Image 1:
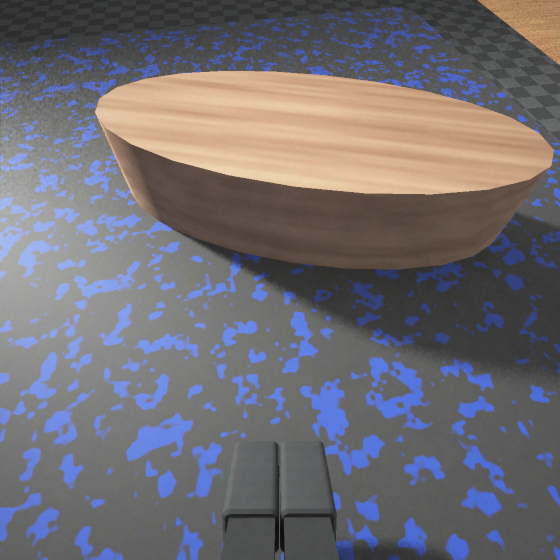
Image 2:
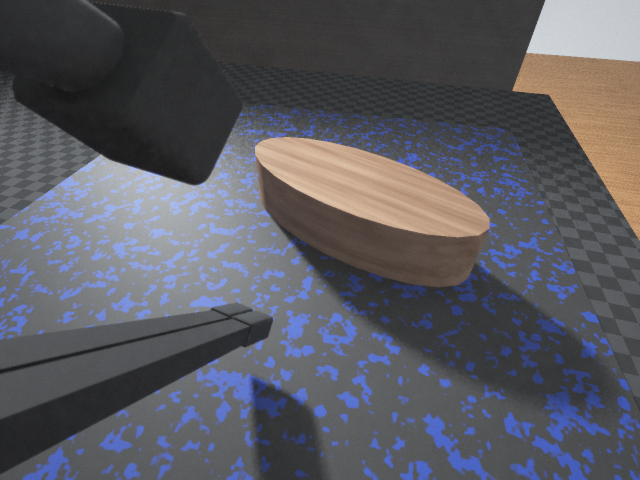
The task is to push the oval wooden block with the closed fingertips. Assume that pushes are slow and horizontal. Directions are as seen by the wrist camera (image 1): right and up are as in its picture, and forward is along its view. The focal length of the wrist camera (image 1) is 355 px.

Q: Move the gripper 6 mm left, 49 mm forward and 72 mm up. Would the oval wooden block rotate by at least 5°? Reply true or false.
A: true
